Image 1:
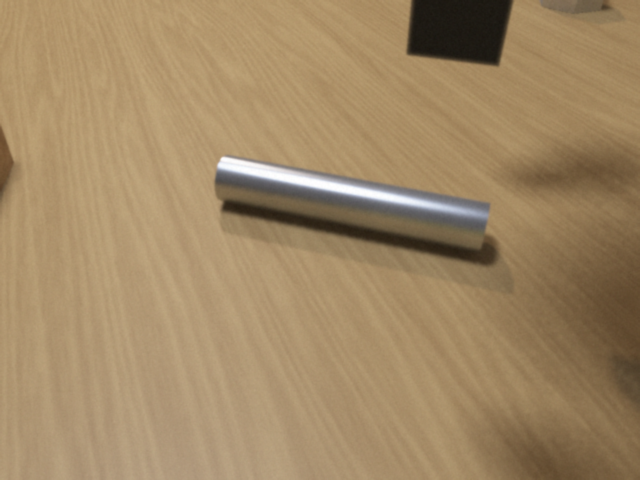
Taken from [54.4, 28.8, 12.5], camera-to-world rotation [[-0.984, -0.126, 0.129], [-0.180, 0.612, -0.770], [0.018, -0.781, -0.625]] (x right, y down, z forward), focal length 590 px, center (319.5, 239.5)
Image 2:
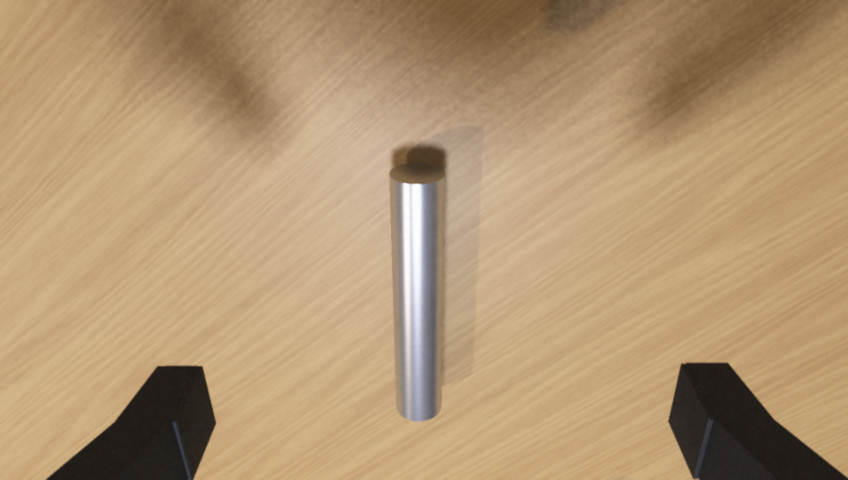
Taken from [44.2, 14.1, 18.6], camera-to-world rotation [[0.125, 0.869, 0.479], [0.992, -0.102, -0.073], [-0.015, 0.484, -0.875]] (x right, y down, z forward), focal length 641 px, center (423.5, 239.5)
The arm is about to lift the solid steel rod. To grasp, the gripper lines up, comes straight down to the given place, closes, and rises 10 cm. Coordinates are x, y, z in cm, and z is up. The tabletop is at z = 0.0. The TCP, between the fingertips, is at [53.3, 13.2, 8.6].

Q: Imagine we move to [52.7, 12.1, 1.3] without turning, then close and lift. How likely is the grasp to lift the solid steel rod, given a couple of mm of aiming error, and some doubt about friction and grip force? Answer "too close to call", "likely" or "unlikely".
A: too close to call

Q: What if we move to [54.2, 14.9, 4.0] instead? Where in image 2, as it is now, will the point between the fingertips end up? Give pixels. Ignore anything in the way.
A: [504, 296]

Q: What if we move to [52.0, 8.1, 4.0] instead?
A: [244, 253]
